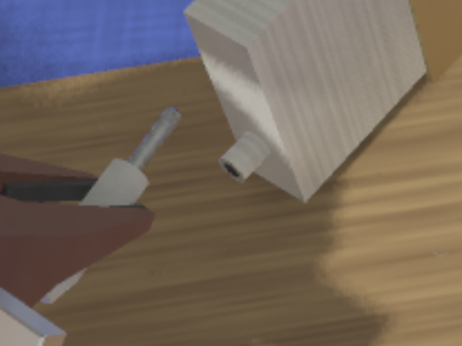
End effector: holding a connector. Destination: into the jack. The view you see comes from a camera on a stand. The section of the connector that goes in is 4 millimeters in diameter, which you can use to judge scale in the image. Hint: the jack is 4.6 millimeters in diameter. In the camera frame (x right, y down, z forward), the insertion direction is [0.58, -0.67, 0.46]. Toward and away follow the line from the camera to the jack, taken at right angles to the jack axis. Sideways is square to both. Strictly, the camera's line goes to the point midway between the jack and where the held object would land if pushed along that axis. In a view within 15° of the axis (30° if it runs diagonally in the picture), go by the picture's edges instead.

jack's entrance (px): (231,170)
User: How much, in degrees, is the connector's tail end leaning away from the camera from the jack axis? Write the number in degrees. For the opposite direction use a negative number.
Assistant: -6
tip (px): (175,111)
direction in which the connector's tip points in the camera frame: [0.44, -0.73, 0.52]
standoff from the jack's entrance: 1.4 mm
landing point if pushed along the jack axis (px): (179,107)
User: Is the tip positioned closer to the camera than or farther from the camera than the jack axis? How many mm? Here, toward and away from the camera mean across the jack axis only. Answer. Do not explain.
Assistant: closer, 7.6 mm
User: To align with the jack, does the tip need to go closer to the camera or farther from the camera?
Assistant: farther
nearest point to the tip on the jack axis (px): (227,174)
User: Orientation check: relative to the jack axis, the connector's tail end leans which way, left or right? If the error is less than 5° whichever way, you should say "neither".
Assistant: right
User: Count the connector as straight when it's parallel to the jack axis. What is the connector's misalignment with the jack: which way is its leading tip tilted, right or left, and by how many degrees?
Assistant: Left, 8 degrees
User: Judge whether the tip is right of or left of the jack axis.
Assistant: left
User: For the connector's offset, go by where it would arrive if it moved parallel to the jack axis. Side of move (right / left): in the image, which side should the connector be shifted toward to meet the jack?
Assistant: Right
